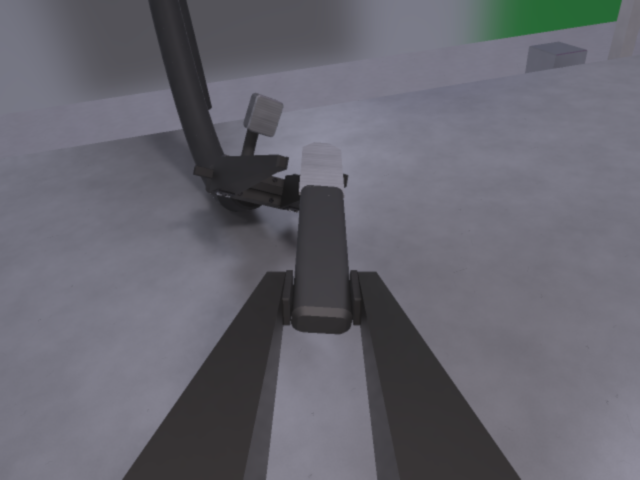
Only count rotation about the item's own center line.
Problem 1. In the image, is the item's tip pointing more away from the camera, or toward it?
Away
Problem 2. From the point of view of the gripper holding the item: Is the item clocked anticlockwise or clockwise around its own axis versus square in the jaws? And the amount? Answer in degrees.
4.8 degrees clockwise
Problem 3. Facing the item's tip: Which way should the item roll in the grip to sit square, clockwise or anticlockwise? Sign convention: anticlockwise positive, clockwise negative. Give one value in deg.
-4.8
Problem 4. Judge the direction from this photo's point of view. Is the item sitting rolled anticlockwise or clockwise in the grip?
Clockwise
